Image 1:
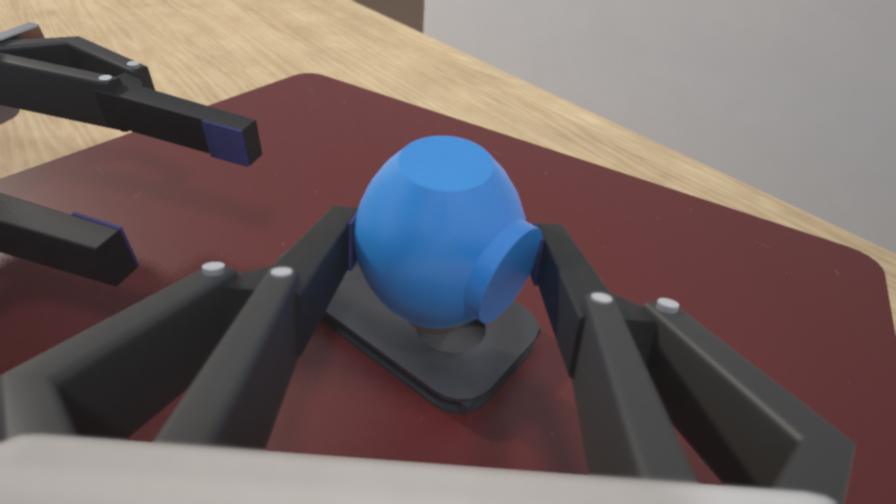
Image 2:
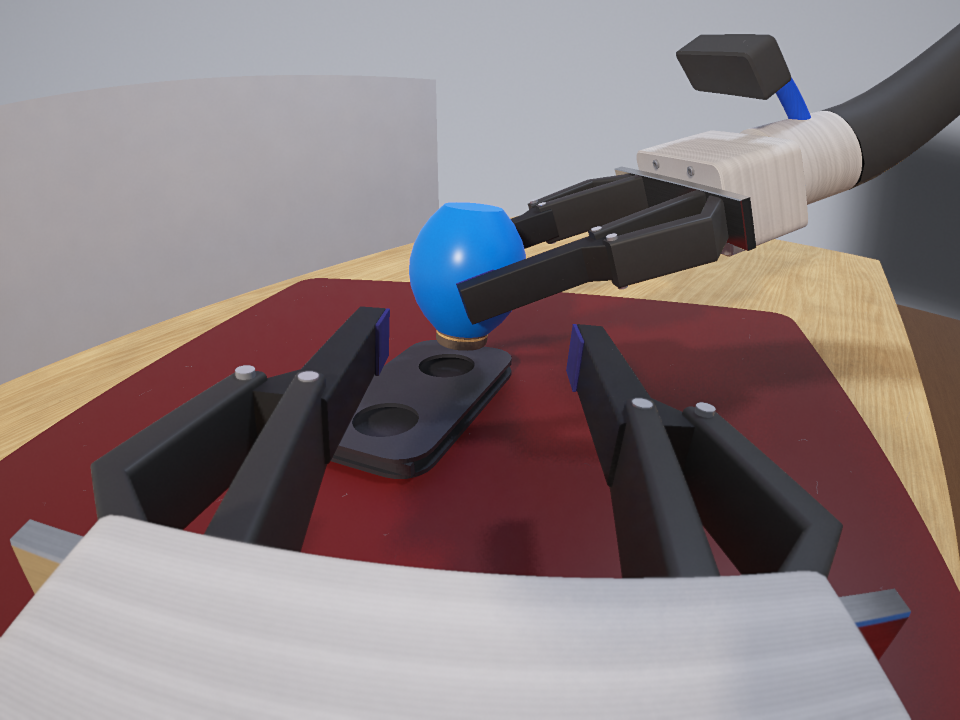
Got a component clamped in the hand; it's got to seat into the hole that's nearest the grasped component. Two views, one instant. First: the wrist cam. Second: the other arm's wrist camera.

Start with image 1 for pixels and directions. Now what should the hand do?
Tilt the component's upper end 6 deg away from the camera, pivoting on its tip. Move the component 6.7 mm right and 7.0 mm away from the camera. Then slide it straight in.
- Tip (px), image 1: (435, 308)
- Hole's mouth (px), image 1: (451, 324)
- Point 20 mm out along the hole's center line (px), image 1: (455, 288)
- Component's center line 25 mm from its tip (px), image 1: (438, 262)
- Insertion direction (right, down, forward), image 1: [-0.09, 0.78, 0.62]
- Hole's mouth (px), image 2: (446, 365)
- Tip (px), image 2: (461, 341)
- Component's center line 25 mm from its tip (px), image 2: (465, 292)
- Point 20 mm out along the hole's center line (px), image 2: (445, 328)
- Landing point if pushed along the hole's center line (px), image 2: (462, 369)
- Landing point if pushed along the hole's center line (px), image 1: (433, 336)
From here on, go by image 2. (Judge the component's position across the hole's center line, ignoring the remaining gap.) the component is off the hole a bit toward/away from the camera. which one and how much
toward, 5.6 mm
